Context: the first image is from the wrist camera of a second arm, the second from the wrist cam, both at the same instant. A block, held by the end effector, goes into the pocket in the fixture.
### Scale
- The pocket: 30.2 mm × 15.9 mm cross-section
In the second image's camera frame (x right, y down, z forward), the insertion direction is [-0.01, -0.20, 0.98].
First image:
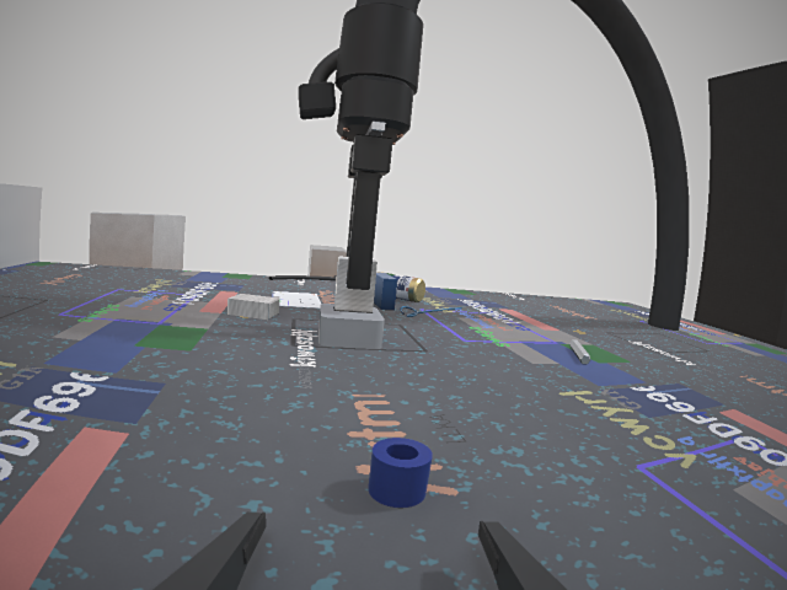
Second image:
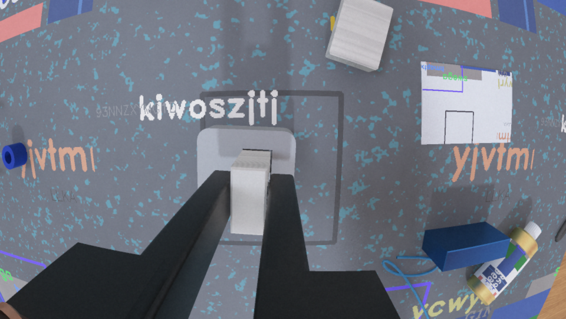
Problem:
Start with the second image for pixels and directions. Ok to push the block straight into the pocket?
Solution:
Yes. It's lined up and straight, so slide it straight in.
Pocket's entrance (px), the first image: [352, 310]
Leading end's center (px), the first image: [352, 310]
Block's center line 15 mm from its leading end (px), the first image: [354, 291]
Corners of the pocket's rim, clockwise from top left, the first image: [333, 306], [370, 309], [373, 313], [333, 310]
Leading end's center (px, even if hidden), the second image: [255, 176]
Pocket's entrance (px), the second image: [256, 176]
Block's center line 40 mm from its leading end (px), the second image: [248, 202]
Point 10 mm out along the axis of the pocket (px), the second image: [254, 182]
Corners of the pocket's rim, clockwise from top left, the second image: [242, 148], [272, 150], [270, 203], [241, 202]
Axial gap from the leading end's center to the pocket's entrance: 0.2 mm
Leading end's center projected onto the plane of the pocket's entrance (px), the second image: [255, 176]
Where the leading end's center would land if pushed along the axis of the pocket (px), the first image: [352, 310]
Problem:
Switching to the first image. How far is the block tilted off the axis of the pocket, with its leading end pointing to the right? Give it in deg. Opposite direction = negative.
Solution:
0
